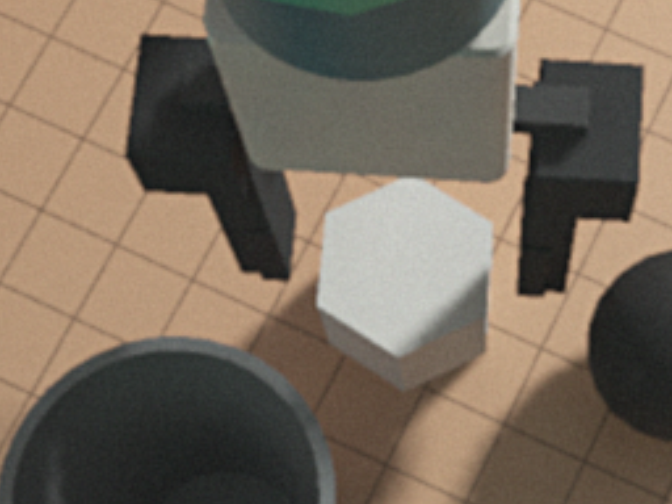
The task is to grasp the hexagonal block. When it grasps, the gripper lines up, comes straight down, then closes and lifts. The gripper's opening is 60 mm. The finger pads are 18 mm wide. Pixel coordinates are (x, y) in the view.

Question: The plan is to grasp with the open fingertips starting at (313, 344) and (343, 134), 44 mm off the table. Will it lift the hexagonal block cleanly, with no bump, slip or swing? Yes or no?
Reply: No
